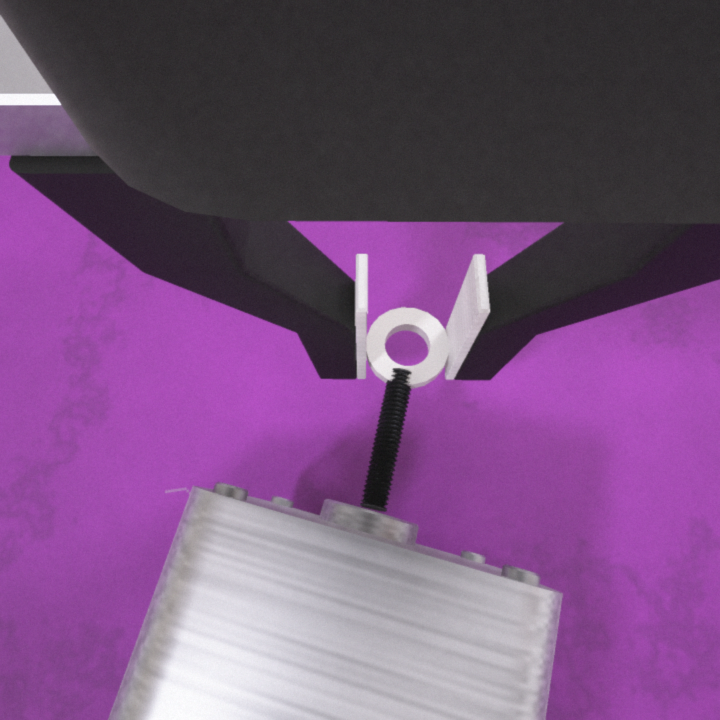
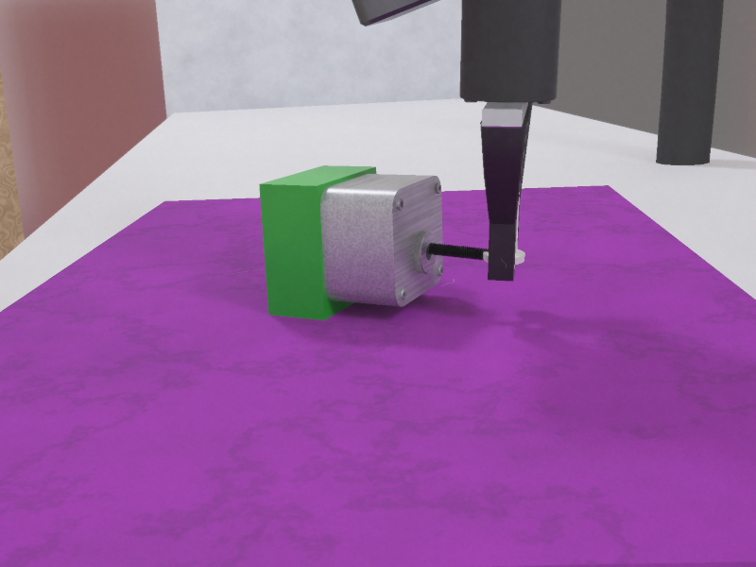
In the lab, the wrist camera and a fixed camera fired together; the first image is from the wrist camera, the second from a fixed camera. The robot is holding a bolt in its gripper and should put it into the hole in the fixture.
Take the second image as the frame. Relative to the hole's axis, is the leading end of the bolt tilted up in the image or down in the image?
up
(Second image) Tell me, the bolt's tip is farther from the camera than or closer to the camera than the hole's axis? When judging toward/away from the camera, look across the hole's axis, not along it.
closer
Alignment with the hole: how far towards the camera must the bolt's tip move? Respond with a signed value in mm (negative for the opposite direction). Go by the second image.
-0.6
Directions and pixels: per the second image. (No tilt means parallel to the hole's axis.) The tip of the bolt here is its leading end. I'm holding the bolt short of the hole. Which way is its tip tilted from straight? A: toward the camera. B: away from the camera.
A
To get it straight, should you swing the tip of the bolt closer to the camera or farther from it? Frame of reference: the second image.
farther
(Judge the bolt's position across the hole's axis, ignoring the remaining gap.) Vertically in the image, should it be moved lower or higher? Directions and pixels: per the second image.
Lower
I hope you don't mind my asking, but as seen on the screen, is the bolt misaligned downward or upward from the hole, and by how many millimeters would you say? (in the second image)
Upward, 1.8 mm
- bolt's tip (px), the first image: (373, 508)
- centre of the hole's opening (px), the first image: (371, 511)
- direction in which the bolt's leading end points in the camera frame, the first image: [-0.22, 0.91, -0.35]
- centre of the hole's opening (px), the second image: (428, 252)
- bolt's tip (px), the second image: (429, 248)
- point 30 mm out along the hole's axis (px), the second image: (500, 257)
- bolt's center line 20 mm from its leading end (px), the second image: (477, 253)
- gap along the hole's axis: 0.5 mm
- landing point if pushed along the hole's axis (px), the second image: (428, 248)
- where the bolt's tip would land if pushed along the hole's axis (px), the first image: (372, 511)
